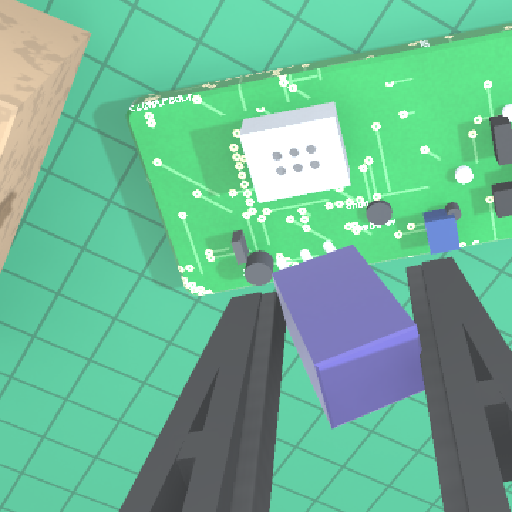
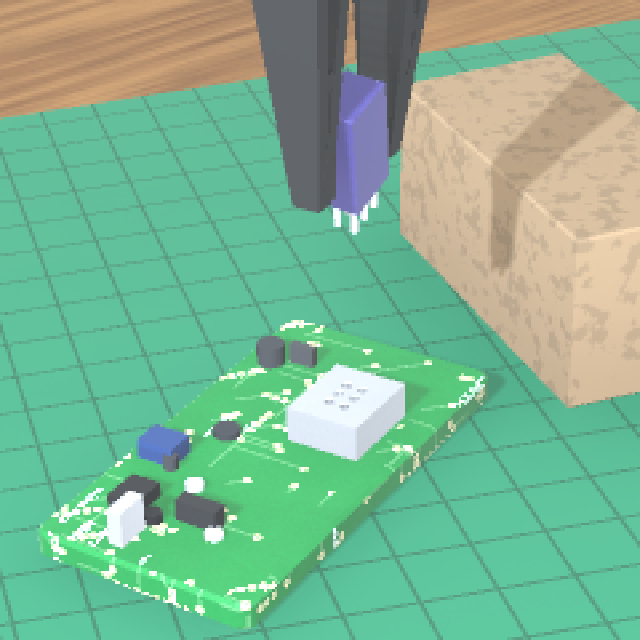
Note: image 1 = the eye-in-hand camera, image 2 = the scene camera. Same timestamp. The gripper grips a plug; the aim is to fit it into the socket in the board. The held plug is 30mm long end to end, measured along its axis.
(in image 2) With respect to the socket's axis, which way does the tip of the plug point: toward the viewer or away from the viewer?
Away
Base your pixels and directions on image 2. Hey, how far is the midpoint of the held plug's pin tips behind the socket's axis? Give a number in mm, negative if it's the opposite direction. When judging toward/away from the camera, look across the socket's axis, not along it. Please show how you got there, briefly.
Image 2: tip at (356, 215), socket at (346, 395)
Image 1: tip at (307, 264), socket at (295, 160)
Let g be the gap along the axis, d the offset away from image 2's camera, and s the offset to the right in image 2
s ≈ 2.2 mm
In image 2 it looks 33.6 mm out along the axis: 0.85 g + 0.53 d = 33.6
In image 1 it looks 3.0 mm across the axis (right is positive): -0.67 d - 0.75 s = 3.0
Solving: g = 43.9 mm, d = -6.9 mm
Answer: -6.9
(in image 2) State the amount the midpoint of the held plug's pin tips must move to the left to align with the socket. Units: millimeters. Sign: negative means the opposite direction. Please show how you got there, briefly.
Tip at (356, 215), socket at (346, 395)
Gap along the axis ≈ 43.8 mm
Pushed straight in, it lands at (357, 414)
Its miss has a component of 11.1 px to the right
Scale that way ≈ 5.09 px/mm
Offset = 11.1 / 5.09 = 2.2 mm
Answer: 2.2
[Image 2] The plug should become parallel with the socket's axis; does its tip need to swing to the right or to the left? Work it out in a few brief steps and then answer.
Tip at (356, 215)
20 mm back along its center line: (351, 136)
If it were straight, that would be at (355, 115)
The difference has a component of 4.4 px to the left
At about 5.65 px/mm, that's 4.4 / 5.65 = 0.8 mm
Its tail end leans asin(0.8 / 20) = 2° that way, so its tip points to the right
Answer: Left
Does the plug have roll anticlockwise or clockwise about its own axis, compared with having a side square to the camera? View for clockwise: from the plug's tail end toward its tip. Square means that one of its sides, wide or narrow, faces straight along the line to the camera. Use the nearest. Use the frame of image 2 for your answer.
Clockwise
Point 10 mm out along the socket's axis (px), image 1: (293, 185)
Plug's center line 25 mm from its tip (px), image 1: (360, 354)
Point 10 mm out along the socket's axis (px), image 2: (345, 352)
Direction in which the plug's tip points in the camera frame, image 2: [0.18, 0.61, 0.77]
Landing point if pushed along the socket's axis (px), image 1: (313, 132)
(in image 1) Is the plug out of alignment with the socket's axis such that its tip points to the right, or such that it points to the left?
Left
